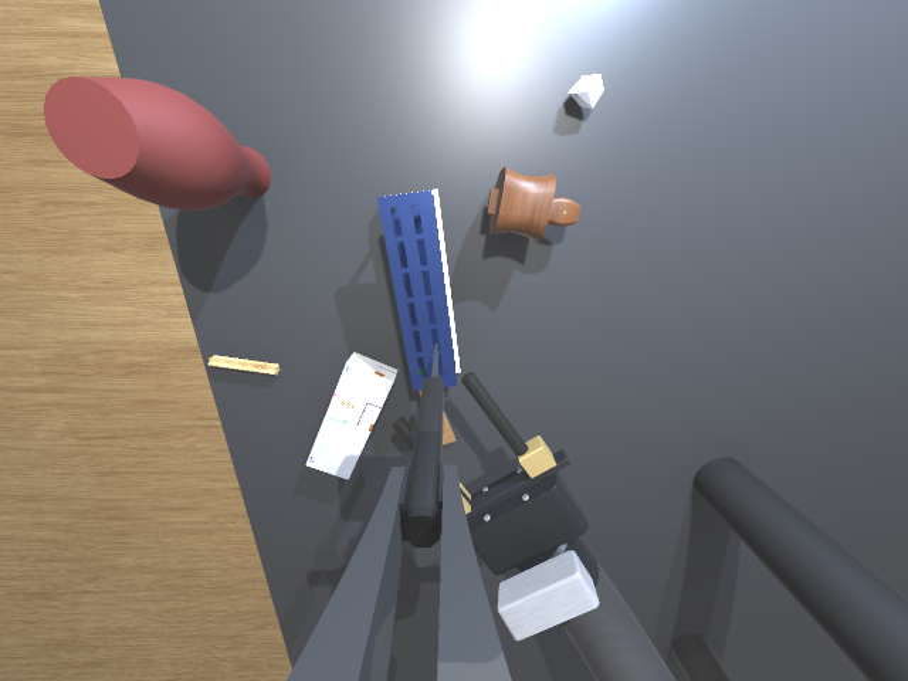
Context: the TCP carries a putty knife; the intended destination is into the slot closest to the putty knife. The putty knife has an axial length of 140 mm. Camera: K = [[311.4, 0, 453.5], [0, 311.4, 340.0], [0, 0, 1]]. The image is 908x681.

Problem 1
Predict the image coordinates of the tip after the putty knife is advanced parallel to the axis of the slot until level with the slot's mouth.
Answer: (438, 338)
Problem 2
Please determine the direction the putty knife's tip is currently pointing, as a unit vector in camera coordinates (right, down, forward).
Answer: [-0.01, -0.39, 0.92]
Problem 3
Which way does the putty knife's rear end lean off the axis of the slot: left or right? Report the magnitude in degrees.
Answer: 0°
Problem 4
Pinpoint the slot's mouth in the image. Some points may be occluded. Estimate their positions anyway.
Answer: (435, 339)
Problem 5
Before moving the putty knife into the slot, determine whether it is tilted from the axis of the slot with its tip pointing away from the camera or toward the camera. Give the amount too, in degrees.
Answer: 3° toward
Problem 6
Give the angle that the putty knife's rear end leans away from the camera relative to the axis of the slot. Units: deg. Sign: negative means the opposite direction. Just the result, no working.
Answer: 3
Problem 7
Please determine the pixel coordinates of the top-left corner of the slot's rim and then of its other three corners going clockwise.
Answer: (430, 328), (436, 328), (440, 350), (433, 351)
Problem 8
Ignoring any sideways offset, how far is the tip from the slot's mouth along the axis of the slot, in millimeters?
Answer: Can't tell exactly from this far: roughly 20 to 47 mm. A closer look would settle it.
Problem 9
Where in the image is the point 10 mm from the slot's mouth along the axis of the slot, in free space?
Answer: (434, 343)
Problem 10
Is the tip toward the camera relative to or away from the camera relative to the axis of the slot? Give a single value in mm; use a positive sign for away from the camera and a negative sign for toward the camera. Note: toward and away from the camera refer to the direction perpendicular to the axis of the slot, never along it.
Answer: -1.3
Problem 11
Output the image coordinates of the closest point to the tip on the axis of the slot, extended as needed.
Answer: (433, 354)
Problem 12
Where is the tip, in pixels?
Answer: (437, 353)
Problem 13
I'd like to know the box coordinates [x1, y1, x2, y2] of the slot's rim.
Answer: [430, 328, 440, 351]
